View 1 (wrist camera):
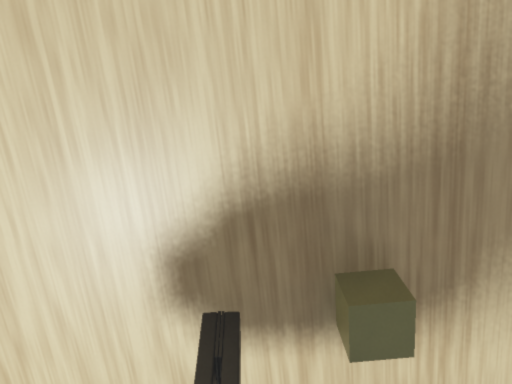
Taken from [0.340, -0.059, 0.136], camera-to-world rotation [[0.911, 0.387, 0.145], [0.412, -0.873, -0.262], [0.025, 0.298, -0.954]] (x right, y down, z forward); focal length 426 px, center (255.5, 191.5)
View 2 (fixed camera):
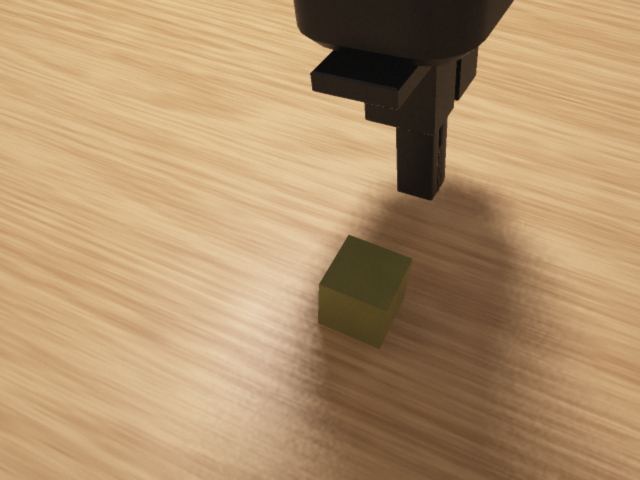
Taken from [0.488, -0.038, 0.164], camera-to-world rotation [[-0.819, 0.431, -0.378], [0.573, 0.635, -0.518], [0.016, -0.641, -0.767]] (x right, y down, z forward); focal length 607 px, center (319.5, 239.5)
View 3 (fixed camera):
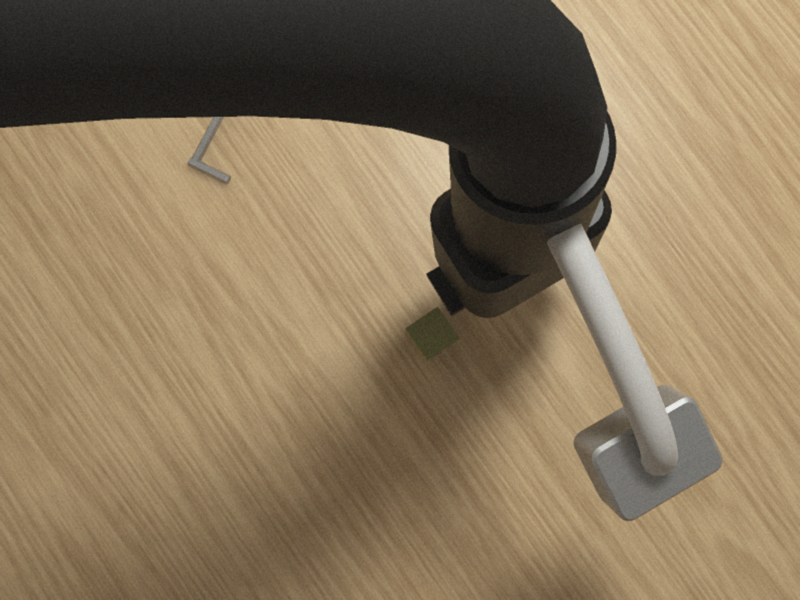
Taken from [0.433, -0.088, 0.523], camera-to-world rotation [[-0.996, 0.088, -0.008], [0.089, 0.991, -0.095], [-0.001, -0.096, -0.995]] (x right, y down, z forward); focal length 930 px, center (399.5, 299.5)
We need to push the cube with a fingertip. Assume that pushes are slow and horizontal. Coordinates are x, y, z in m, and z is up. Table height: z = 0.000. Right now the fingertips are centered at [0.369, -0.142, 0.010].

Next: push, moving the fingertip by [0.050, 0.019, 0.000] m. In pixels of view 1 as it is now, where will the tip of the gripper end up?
[378, 331]

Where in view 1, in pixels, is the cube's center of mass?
[372, 313]

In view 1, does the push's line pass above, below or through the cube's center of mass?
Below it

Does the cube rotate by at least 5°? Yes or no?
Yes

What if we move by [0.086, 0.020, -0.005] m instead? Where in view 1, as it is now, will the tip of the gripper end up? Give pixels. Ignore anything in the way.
[459, 352]

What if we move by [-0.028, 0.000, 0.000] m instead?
[145, 297]
